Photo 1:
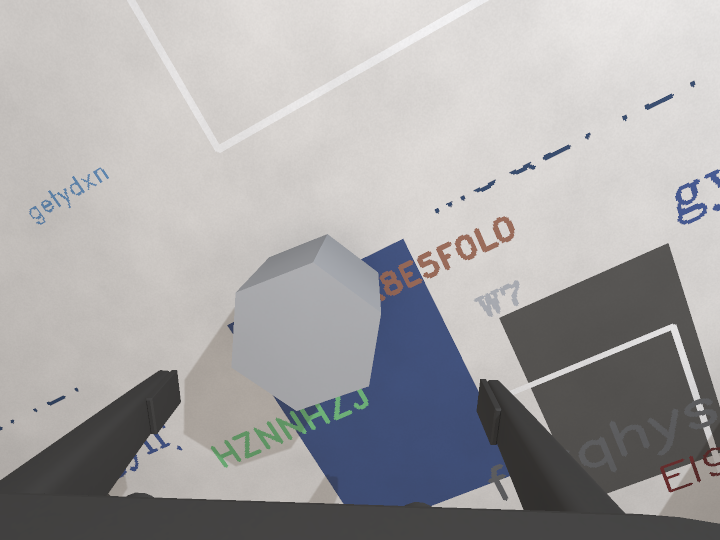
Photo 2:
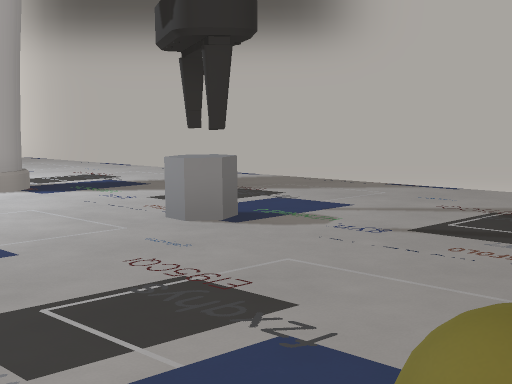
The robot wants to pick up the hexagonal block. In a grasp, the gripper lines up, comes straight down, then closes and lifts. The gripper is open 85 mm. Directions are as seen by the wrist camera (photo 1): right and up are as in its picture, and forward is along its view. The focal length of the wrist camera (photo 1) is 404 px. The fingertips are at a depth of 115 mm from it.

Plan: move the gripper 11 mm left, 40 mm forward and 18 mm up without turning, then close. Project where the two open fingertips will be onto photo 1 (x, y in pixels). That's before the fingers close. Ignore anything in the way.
(198, 309) and (419, 315)

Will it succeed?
Yes

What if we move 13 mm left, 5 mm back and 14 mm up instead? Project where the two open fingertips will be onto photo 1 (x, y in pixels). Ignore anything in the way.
(125, 339) and (436, 347)

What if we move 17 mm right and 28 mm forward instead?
(262, 363) and (503, 370)

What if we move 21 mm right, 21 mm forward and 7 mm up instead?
(269, 346) and (522, 353)

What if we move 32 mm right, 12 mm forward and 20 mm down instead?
(298, 437) and (569, 446)

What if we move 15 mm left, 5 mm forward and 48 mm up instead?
(137, 219) and (423, 226)

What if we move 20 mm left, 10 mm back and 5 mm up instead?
(87, 379) and (413, 388)

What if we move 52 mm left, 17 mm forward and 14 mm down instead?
(44, 414) and (303, 422)

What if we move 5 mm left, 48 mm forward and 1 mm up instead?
(219, 348) and (430, 354)
